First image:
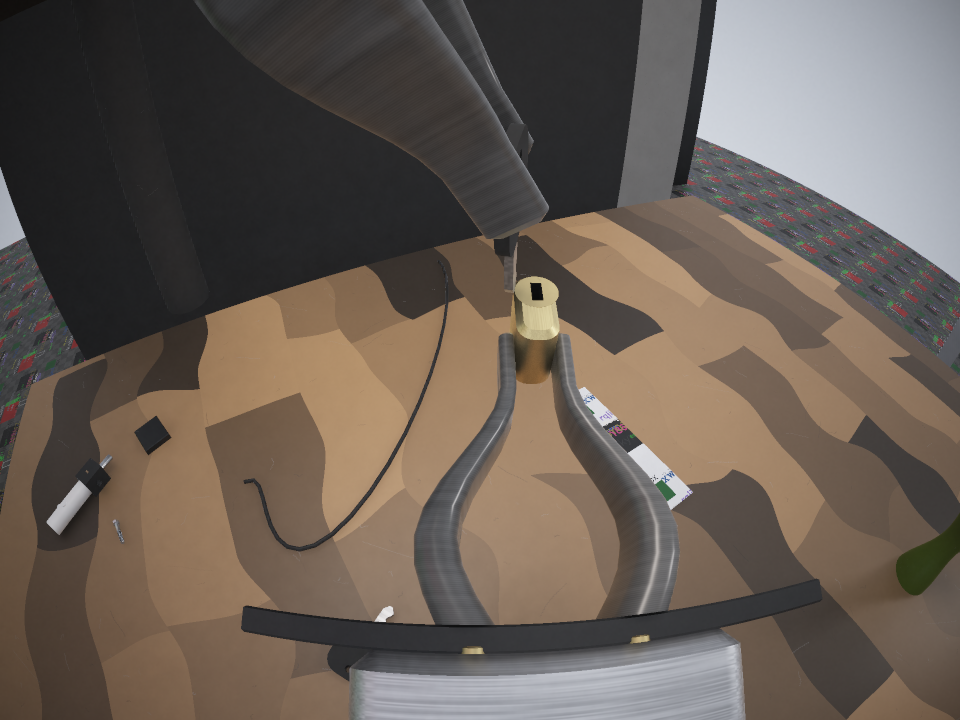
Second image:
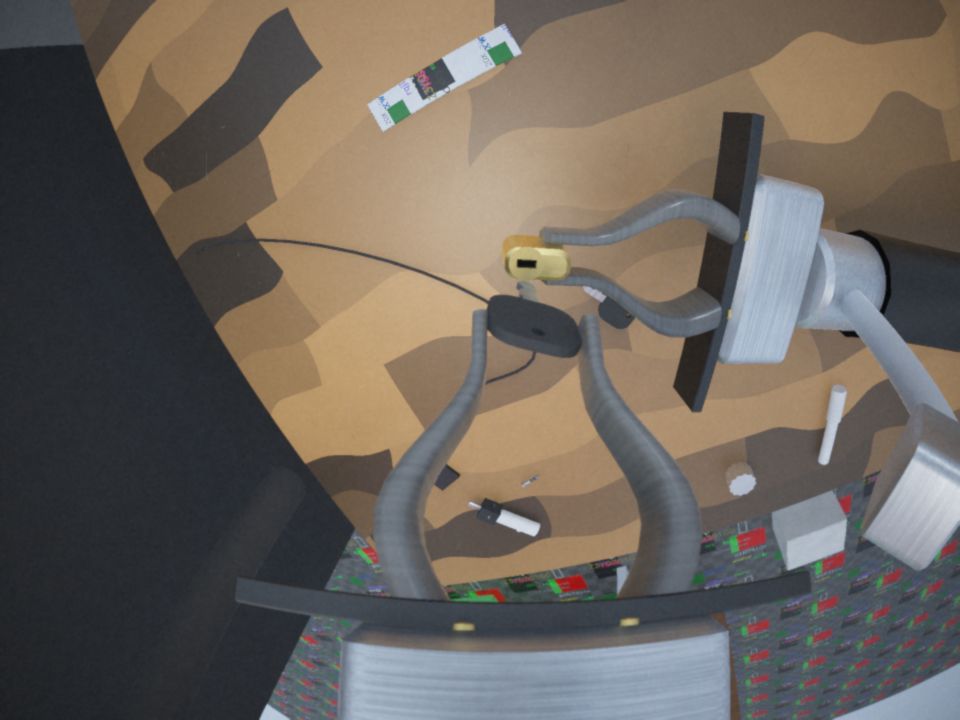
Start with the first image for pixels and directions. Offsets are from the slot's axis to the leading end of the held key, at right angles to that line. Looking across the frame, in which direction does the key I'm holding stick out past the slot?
To the left.
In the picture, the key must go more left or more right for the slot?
More right
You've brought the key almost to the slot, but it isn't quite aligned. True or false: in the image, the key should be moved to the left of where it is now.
False
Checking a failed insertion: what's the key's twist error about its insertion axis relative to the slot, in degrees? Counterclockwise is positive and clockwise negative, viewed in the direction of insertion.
-13°
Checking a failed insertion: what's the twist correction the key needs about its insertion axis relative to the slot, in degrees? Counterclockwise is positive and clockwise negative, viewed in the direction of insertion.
13°
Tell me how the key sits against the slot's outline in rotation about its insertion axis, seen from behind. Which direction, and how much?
Clockwise, 13 degrees
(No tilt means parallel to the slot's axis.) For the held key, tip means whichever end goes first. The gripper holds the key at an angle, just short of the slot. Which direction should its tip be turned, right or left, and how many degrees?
Left, 2 degrees
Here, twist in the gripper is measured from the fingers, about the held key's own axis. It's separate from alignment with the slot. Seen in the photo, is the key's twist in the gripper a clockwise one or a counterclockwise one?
It's a clockwise twist.
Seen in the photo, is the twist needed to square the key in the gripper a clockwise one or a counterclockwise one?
It's a counterclockwise twist.
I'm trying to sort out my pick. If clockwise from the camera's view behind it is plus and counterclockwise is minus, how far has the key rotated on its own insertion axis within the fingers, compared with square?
13°
